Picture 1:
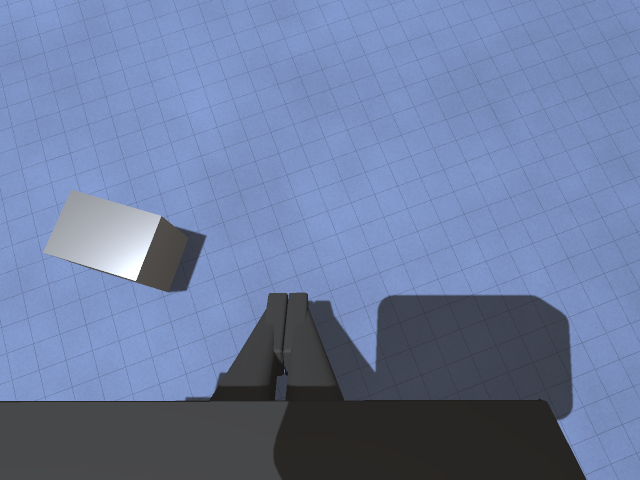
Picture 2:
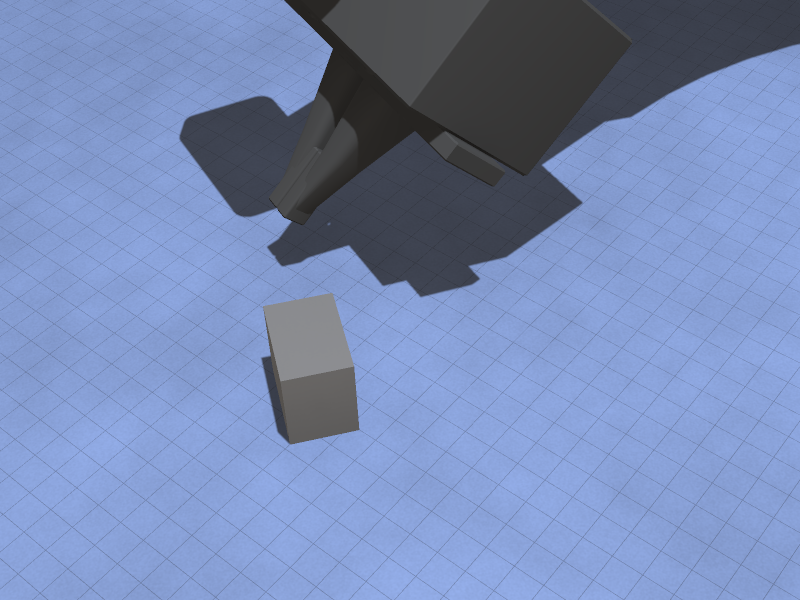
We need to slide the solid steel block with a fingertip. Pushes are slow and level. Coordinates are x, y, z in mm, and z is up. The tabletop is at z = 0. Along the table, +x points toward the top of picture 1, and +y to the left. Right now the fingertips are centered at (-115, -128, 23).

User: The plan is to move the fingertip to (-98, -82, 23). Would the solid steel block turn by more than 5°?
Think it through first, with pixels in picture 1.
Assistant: The push goes from (288, 304) to (140, 249).
In picture 1, it goes mostly left.
The center of mass is at (123, 244). Projected to the push's height, it's at (110, 237).
The push's line passes through the center of mass.
Pushing left, through the center of mass, slides it with almost no turn.
Answer: No.

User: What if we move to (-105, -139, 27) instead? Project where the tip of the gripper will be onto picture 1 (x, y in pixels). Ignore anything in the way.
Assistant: (327, 269)

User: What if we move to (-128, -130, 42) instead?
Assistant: (291, 349)

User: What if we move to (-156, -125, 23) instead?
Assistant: (275, 455)

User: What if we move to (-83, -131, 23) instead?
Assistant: (302, 202)

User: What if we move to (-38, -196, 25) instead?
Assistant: (499, 68)

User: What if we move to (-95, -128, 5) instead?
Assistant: (293, 252)
